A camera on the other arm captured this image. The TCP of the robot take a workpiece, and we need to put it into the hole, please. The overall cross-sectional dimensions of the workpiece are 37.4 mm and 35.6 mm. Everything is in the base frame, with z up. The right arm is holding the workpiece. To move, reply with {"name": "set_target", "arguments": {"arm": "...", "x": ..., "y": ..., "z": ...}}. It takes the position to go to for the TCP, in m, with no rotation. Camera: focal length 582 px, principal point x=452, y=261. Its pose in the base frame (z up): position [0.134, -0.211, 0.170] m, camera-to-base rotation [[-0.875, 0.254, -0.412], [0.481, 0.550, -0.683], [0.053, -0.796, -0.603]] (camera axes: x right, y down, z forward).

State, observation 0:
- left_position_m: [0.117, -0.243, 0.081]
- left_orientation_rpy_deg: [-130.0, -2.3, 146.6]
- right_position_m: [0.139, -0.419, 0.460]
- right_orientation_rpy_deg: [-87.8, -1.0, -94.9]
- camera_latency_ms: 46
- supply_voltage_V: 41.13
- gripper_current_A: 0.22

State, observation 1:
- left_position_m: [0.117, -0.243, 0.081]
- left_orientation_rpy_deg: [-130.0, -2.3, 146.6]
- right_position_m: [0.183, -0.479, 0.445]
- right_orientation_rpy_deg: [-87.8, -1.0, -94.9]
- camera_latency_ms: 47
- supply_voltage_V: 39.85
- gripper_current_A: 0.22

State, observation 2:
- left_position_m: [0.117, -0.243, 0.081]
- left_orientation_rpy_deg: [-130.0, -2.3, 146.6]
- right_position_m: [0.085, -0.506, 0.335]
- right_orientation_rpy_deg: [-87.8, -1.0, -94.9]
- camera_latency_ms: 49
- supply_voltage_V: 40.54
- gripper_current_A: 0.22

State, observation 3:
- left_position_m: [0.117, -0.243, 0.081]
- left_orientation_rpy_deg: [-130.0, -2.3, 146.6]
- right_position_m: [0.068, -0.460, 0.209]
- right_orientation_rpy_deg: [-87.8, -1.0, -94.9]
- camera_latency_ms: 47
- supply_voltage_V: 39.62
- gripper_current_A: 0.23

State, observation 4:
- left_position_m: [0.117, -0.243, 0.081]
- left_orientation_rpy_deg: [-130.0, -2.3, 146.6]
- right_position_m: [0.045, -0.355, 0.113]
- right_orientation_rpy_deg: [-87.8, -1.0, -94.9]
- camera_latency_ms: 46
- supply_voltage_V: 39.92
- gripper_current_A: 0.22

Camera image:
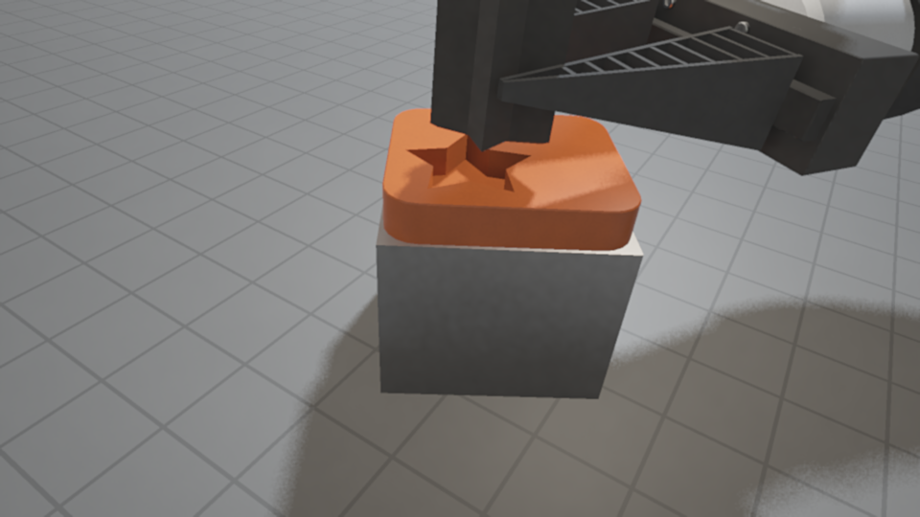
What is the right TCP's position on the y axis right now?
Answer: -0.355 m
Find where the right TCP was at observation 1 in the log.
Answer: [0.183, -0.479, 0.445]
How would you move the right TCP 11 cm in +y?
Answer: {"name": "set_target", "arguments": {"arm": "right", "x": 0.045, "y": -0.245, "z": 0.113}}
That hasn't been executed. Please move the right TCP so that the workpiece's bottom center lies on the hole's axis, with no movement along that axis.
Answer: {"name": "set_target", "arguments": {"arm": "right", "x": 0.051, "y": -0.356, "z": 0.113}}
